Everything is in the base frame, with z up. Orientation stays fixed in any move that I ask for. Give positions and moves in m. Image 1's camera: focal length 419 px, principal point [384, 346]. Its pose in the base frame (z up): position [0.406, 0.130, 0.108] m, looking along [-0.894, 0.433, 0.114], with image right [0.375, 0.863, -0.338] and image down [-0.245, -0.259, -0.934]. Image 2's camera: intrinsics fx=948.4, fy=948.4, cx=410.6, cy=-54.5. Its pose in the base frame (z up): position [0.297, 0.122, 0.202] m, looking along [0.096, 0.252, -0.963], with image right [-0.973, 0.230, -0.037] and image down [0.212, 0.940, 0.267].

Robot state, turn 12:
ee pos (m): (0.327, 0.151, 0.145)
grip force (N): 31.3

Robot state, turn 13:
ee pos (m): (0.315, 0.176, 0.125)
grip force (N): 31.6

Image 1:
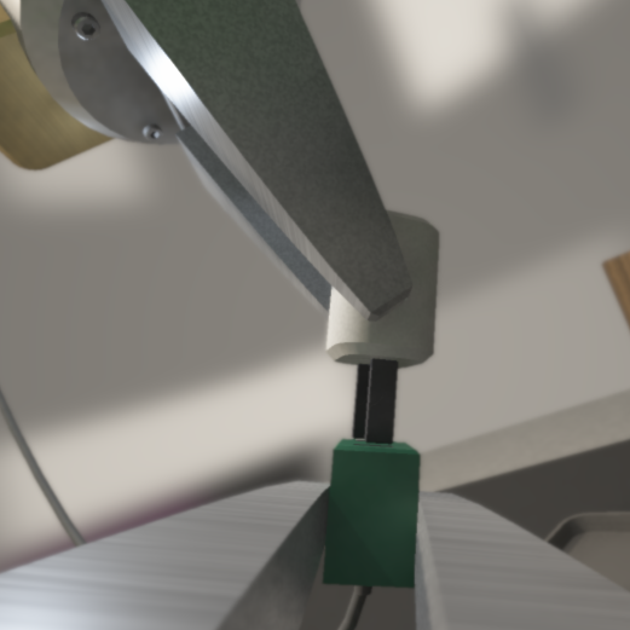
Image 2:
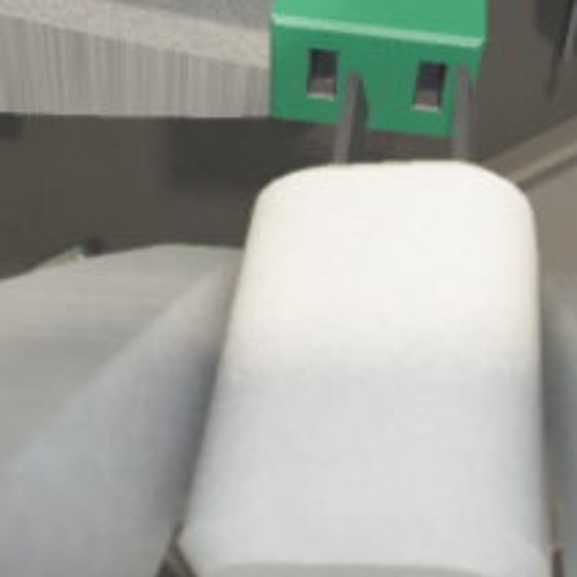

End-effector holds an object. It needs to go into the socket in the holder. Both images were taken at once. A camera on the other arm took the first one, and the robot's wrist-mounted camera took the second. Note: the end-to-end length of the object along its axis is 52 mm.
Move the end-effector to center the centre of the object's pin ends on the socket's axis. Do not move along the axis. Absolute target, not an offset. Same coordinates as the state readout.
(0.319, 0.175, 0.125)

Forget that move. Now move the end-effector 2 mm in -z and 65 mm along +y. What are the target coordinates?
(0.315, 0.241, 0.123)
